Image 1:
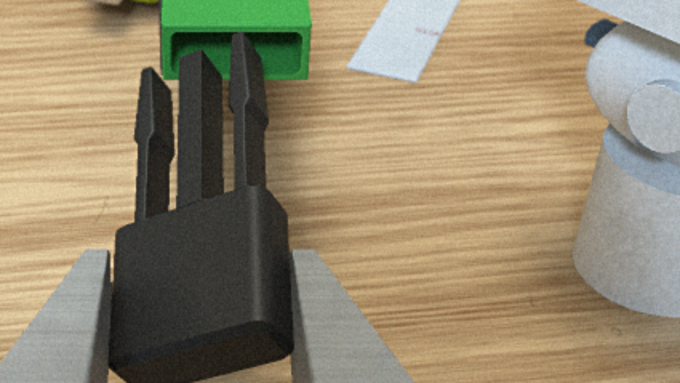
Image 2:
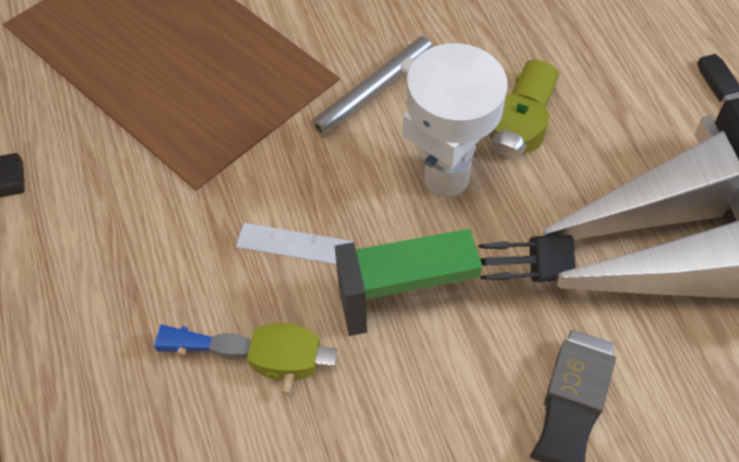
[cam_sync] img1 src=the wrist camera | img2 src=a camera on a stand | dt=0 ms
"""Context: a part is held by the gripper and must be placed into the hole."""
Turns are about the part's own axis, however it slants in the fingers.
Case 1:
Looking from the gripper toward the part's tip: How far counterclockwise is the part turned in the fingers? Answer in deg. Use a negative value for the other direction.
28
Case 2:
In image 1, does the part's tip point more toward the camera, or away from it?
Away
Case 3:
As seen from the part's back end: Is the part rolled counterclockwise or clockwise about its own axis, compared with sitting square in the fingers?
Counterclockwise
